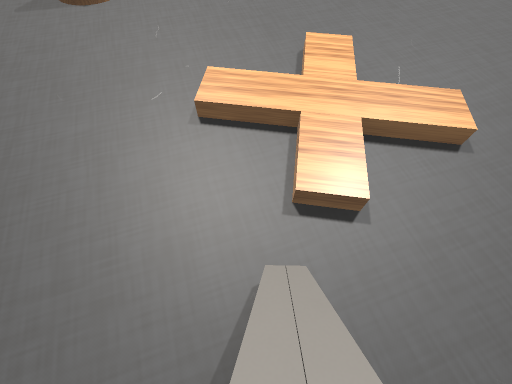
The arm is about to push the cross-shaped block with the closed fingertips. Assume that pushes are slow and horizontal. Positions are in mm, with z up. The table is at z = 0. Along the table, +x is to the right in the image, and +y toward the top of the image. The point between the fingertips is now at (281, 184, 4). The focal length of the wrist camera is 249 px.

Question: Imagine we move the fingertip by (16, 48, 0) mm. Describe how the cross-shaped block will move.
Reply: It slides along with almost no turn.

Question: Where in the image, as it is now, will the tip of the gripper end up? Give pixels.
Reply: (315, 163)

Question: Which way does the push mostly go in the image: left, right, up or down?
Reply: up

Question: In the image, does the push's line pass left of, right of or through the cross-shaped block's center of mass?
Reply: Through it

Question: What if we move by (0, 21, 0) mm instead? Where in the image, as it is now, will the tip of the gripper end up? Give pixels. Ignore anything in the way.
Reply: (280, 218)
